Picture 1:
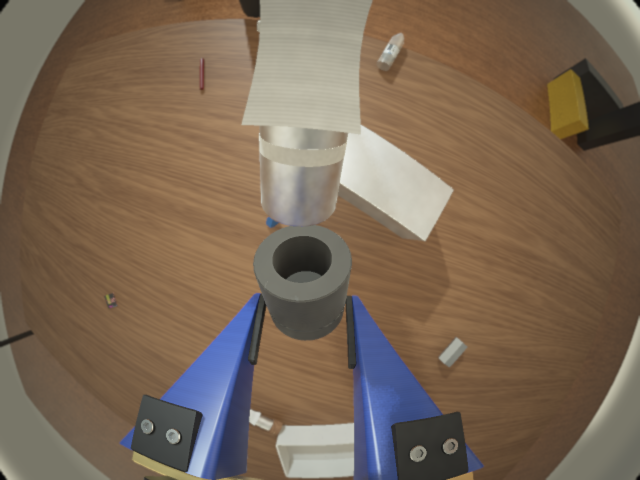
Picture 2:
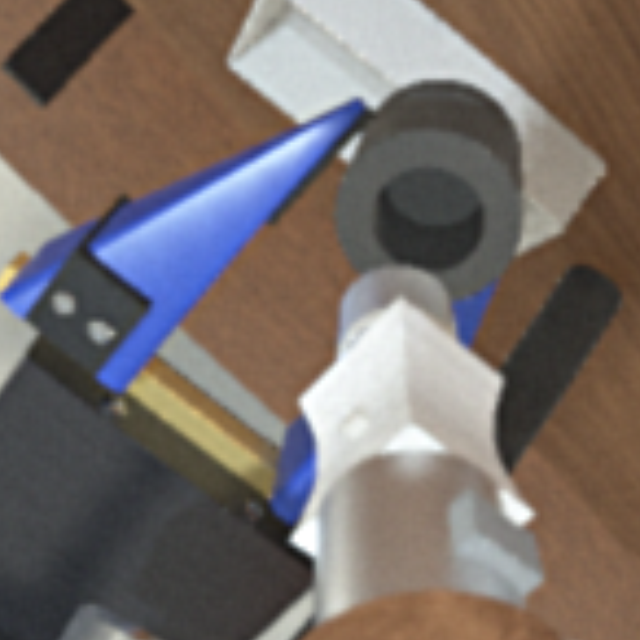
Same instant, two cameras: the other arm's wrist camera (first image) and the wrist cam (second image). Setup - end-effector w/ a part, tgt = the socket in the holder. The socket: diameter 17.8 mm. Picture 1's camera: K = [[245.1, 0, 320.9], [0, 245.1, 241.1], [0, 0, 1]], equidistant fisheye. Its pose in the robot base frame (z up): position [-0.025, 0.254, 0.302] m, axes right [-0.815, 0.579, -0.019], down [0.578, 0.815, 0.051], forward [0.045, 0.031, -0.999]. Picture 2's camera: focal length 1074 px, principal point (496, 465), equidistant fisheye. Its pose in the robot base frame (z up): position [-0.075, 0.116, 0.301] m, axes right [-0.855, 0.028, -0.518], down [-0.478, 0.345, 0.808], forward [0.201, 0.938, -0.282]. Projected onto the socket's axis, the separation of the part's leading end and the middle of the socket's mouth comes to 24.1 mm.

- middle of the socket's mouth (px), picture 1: (302, 257)
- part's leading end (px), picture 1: (298, 204)
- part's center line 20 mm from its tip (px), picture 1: (305, 109)
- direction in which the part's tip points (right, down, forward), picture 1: [-0.11, 0.73, 0.68]
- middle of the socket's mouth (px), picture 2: (428, 220)
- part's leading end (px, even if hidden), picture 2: (395, 315)
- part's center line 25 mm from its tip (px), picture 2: (403, 415)
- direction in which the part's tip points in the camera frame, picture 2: [-0.11, -0.58, 0.80]
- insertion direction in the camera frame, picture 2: [0.02, -0.57, 0.82]
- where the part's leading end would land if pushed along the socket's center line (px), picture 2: (410, 245)
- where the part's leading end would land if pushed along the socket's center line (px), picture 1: (304, 271)
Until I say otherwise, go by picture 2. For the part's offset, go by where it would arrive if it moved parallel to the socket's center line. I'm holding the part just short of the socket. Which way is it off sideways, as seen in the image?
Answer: Left.
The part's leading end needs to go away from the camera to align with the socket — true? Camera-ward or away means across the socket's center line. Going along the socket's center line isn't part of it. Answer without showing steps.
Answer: no
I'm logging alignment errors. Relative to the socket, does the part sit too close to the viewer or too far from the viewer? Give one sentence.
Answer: It sits too far from the viewer.
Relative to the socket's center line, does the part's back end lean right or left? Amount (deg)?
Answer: 7° right
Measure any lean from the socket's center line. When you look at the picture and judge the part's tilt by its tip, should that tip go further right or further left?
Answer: The tip should go further right.
